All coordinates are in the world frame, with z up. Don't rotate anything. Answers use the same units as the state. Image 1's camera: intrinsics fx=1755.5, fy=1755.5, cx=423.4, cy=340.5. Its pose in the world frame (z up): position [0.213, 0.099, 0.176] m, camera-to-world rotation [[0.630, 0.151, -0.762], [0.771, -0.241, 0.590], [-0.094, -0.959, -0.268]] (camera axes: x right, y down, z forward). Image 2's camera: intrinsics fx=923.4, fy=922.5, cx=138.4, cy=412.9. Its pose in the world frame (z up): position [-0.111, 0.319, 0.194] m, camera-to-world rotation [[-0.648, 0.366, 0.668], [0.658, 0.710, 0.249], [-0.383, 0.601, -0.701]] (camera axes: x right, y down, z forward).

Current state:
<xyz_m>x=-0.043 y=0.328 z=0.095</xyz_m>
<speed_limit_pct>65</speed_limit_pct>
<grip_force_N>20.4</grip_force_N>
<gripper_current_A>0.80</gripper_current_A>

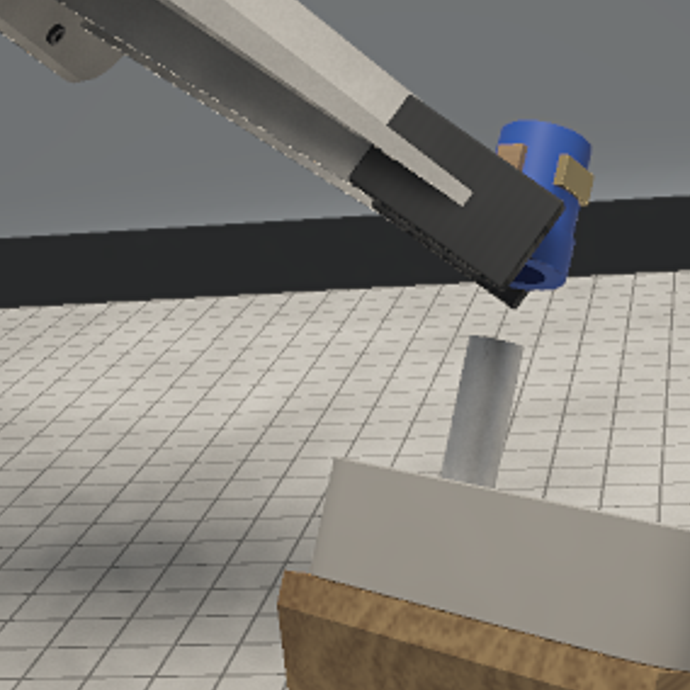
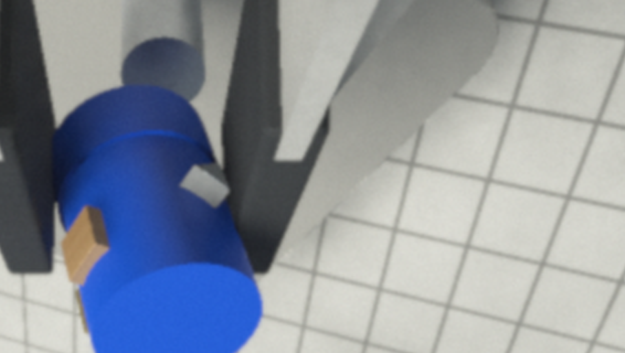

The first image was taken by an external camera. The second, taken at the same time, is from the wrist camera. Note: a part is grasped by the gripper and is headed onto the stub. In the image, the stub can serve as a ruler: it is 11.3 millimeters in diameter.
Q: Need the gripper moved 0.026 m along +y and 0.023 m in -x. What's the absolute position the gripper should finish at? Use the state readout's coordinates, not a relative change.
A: x=-0.066 y=0.354 z=0.095
